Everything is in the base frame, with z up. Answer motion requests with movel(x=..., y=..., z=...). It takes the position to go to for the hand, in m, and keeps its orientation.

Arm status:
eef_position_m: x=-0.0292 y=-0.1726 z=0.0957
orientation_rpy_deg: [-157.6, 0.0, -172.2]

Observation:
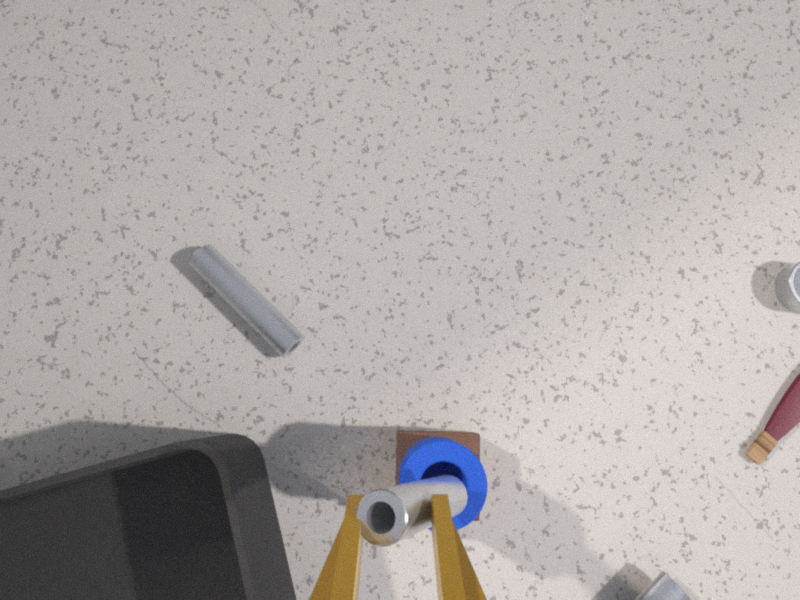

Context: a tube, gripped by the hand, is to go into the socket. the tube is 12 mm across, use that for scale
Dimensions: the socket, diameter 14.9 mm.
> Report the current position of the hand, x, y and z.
x=-0.0292 y=-0.1726 z=0.0957

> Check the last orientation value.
[-157.6, 0.0, -172.2]
